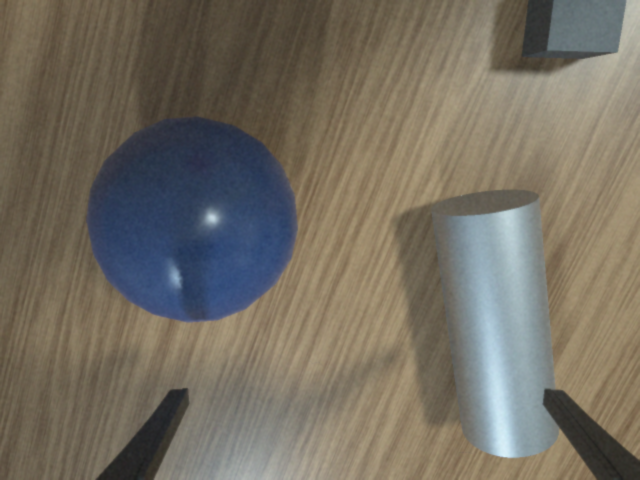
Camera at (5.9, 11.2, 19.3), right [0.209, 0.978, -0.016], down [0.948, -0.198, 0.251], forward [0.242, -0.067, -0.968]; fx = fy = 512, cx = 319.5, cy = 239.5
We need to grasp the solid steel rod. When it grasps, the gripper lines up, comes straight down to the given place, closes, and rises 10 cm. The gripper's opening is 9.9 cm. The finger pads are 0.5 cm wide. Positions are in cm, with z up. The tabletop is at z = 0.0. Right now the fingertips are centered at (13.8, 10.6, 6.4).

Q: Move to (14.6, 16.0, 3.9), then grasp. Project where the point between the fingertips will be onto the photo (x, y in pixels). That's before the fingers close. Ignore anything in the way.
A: (526, 346)

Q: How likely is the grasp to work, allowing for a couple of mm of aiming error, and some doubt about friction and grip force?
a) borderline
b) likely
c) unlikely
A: c
